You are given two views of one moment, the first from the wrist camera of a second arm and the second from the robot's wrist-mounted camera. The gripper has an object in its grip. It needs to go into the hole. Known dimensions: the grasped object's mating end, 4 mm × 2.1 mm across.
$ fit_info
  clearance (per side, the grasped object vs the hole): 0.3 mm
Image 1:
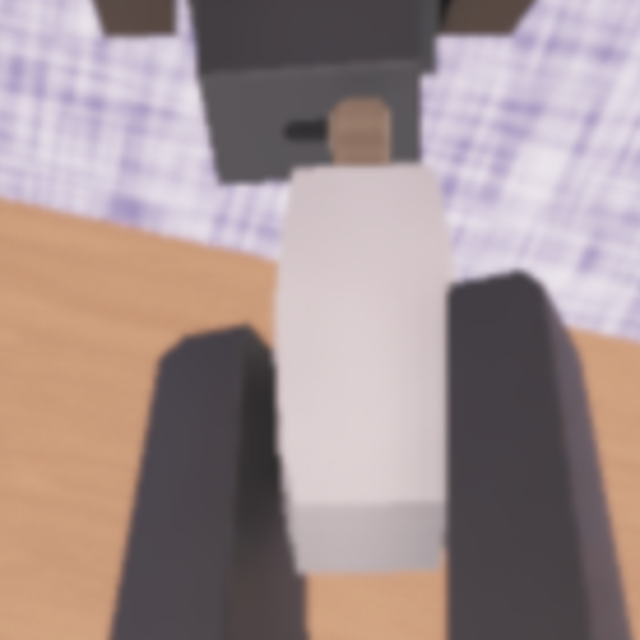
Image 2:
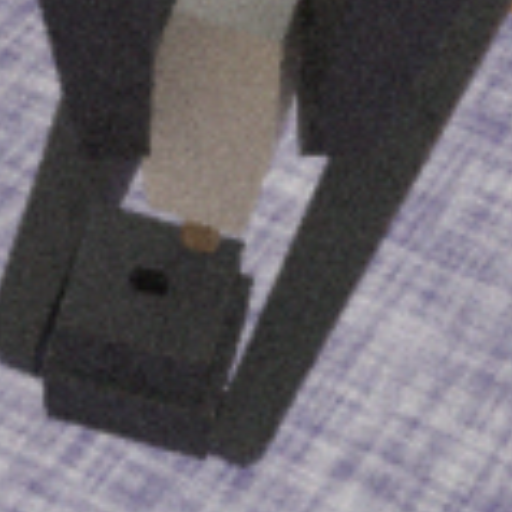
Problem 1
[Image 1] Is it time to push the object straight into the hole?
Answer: No. Swing the object's back end 8° to the far side, pivoting on its tip. Twist it 3° counterclockwise, as seen from its back end. Shift the object 3.4 mm left and 4.8 mm to the far side. Then guide it straight in.
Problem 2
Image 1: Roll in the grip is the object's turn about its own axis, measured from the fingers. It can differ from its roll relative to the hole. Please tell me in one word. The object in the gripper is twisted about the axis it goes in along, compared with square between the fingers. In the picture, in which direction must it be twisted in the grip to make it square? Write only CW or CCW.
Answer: CCW
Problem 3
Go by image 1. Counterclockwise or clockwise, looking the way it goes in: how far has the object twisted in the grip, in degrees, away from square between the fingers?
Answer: clockwise, 19 degrees
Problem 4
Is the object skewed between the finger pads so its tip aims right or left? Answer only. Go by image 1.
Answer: Left
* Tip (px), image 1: (360, 109)
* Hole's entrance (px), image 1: (313, 130)
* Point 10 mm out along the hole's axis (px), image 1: (313, 246)
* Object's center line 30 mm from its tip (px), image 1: (367, 464)
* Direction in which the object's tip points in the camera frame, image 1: [0.04, -0.87, 0.49]
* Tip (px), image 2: (199, 242)
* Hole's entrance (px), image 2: (150, 281)
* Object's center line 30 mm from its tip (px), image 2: (234, 33)
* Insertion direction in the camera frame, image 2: [0.00, 0.22, 0.97]
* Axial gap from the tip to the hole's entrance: 1.8 mm
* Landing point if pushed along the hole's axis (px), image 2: (198, 250)
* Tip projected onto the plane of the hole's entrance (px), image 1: (360, 89)
